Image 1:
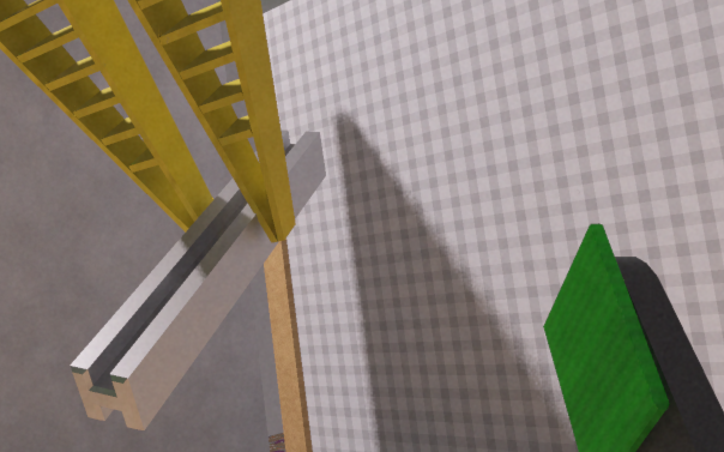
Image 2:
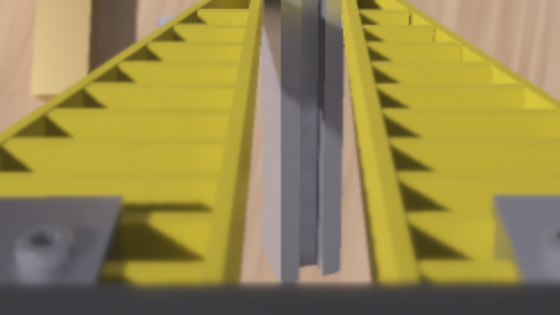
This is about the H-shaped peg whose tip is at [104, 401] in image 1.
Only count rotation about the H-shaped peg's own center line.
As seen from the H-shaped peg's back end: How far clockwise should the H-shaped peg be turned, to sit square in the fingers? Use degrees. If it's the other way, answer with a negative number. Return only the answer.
18.8
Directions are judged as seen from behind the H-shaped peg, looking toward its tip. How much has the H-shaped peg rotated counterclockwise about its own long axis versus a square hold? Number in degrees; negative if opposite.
18.8
